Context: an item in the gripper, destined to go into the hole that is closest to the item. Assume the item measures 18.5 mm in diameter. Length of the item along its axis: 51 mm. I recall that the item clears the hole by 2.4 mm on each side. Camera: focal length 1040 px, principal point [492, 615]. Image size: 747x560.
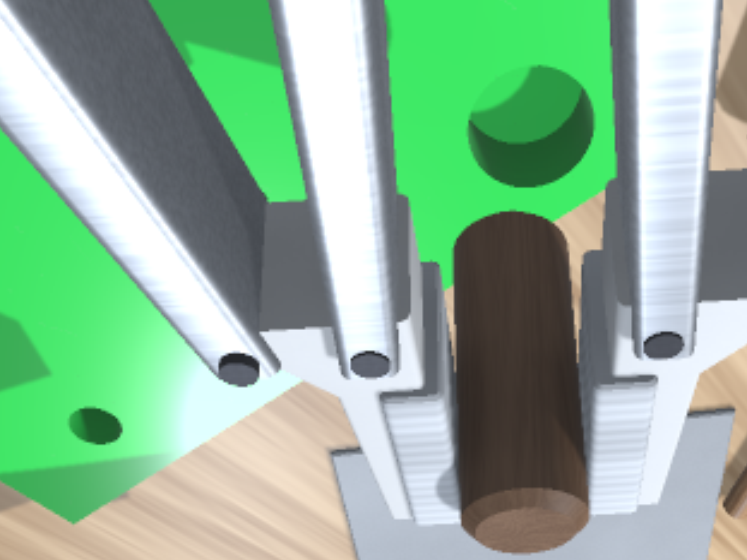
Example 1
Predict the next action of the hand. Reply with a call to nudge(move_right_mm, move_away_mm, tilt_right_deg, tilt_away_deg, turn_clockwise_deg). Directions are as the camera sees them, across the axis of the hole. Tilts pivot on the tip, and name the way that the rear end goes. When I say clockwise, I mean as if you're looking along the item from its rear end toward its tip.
nudge(7.2, 3.6, 6, -12, 0)
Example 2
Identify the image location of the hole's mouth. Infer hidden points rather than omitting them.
[531, 129]
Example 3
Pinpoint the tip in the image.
[509, 243]
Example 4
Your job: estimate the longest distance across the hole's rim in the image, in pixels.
130 px
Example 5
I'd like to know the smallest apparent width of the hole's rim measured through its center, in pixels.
118 px
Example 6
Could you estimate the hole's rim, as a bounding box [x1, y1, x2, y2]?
[467, 65, 594, 187]
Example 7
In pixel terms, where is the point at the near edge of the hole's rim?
[520, 67]
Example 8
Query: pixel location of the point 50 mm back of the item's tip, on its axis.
[525, 523]
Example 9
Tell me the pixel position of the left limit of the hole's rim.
[469, 144]
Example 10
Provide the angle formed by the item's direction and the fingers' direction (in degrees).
90 degrees
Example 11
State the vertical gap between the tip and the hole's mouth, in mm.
36 mm
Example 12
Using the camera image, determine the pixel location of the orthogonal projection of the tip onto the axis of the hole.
[557, 252]
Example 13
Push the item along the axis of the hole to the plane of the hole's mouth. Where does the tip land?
[488, 120]
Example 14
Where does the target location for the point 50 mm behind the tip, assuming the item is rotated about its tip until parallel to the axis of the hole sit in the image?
[549, 474]
